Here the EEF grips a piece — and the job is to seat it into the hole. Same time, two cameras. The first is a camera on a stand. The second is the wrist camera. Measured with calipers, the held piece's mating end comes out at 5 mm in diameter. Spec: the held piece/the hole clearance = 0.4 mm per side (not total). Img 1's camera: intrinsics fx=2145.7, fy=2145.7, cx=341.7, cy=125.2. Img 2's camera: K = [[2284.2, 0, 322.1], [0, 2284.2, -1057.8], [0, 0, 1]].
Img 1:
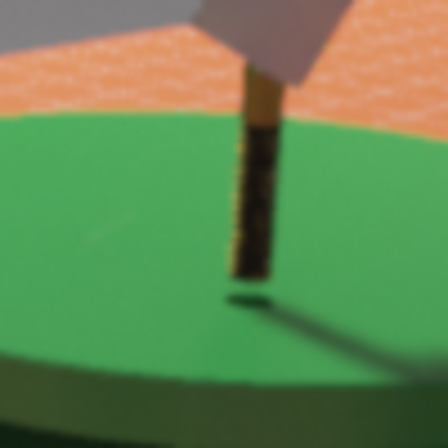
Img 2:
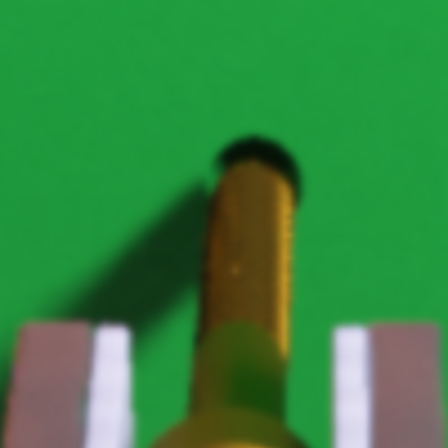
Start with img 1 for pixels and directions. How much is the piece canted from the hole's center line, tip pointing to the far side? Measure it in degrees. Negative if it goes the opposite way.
0
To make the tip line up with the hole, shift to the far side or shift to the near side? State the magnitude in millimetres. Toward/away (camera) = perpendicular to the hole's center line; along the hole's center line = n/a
0.1 mm to the far side
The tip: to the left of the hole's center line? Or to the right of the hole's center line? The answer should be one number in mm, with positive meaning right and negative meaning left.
-0.1
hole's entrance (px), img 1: (249, 300)
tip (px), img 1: (250, 277)
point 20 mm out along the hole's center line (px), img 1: (261, 126)
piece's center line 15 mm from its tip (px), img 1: (259, 146)
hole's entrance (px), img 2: (254, 185)
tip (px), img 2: (250, 205)
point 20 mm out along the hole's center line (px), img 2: (242, 364)
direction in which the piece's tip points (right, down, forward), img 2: [0.00, 0.09, 1.00]
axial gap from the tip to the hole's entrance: 2.7 mm
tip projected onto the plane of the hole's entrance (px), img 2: (252, 184)
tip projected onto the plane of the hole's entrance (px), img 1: (248, 301)
